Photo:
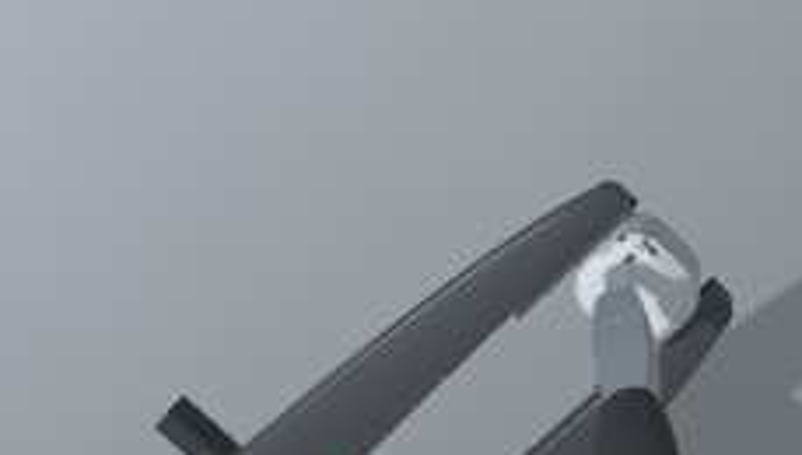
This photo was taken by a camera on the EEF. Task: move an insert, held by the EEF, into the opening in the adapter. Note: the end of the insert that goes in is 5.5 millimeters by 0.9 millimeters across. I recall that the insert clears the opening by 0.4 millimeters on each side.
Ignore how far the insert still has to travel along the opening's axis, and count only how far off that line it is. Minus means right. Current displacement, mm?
1.0 mm
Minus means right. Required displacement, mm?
-1.0 mm
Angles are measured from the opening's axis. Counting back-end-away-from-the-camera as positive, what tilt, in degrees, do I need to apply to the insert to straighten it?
-9 degrees
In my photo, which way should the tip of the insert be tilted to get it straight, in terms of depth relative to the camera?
Away from the camera
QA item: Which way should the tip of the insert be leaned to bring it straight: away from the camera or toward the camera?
The tip should be leaned 9° away from the camera.
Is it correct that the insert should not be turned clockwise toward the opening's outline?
Yes
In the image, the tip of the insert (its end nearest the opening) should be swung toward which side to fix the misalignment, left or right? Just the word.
right
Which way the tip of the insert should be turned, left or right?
It should be turned to the right.
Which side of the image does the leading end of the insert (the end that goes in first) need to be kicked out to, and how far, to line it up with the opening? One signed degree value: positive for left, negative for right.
-12°
